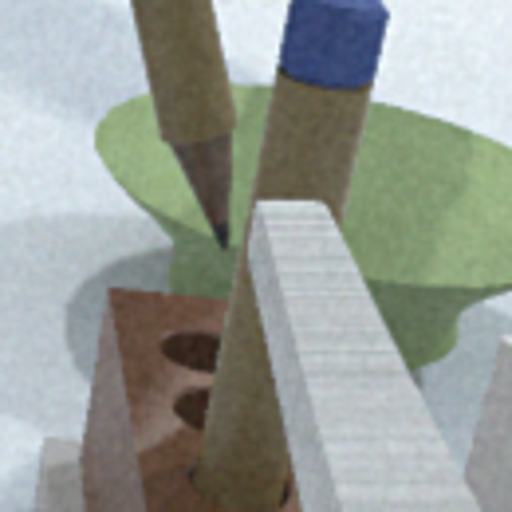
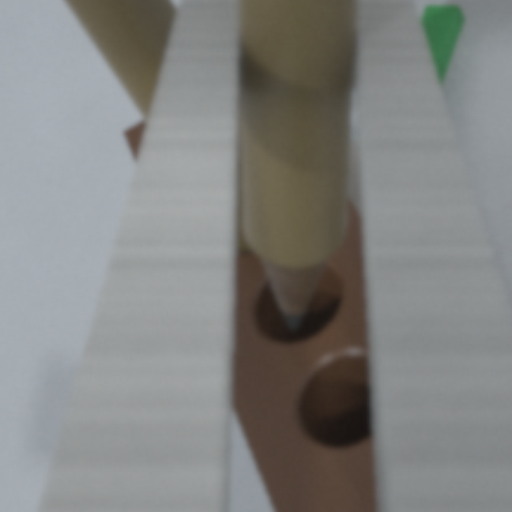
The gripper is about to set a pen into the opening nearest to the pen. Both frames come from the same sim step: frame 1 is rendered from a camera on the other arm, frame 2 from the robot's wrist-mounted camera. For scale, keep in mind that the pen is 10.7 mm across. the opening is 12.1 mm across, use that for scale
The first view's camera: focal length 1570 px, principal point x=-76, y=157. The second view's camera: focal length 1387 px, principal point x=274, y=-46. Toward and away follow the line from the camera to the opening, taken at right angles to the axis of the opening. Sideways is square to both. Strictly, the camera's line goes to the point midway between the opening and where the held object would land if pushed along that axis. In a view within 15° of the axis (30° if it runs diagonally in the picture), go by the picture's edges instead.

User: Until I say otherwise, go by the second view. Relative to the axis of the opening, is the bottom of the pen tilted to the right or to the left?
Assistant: Left

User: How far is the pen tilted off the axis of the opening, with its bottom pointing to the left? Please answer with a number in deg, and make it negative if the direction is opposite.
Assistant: 19.6
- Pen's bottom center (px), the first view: x=225, y=248
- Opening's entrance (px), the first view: x=203, y=350
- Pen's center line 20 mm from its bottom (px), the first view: x=195, y=113
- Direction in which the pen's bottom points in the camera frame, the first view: [0.25, 0.93, 0.26]
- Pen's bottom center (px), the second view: x=293, y=325
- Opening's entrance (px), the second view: x=344, y=397
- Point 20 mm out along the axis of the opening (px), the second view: x=284, y=307
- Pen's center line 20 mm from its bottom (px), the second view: x=295, y=210
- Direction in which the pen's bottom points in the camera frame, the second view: [0.00, 0.77, 0.64]
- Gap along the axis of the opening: 16 mm
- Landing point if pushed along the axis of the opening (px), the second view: x=342, y=398
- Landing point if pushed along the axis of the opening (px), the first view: x=205, y=350
